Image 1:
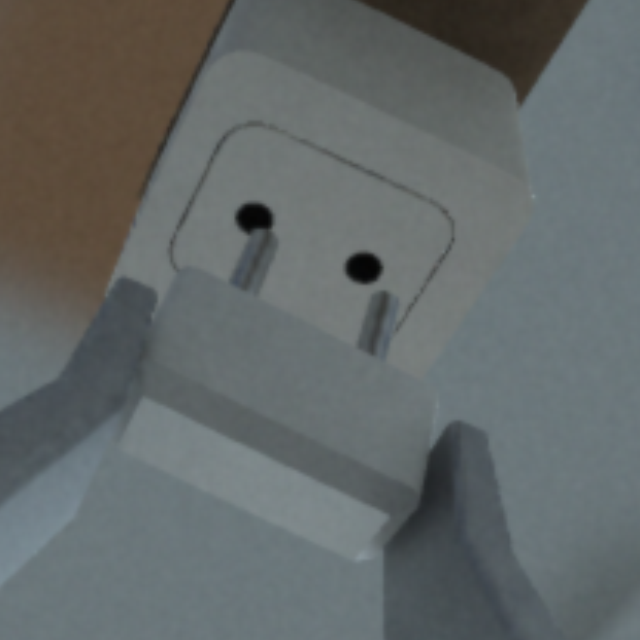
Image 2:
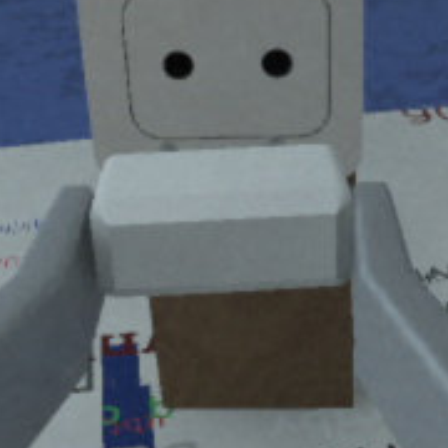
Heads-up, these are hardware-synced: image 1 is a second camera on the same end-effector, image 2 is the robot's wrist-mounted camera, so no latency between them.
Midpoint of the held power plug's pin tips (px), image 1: [325, 270]
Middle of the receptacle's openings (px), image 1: [309, 243]
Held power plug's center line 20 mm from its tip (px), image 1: [293, 361]
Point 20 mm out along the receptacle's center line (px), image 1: [298, 315]
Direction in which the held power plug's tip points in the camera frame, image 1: [0.17, -0.64, 0.75]
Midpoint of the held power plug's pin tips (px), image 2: [221, 149]
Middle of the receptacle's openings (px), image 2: [227, 64]
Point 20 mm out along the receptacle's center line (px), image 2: [218, 106]
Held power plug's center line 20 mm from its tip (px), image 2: [222, 192]
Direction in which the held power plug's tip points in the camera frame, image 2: [-0.08, -0.38, 0.92]
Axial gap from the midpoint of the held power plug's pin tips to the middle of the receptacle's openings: 19.7 mm
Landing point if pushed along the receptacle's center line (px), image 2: [229, 104]
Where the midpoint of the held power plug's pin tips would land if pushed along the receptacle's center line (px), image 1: [334, 202]

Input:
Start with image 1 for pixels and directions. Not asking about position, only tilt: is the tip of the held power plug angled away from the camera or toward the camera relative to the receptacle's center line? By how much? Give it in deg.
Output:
Toward, 5°

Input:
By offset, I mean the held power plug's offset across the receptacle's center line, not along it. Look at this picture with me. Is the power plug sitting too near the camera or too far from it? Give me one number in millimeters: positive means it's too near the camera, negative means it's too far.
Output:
+8.0 mm

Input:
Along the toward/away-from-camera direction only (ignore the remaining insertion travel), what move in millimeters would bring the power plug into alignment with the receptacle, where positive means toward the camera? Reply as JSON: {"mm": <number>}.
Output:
{"mm": -8.0}
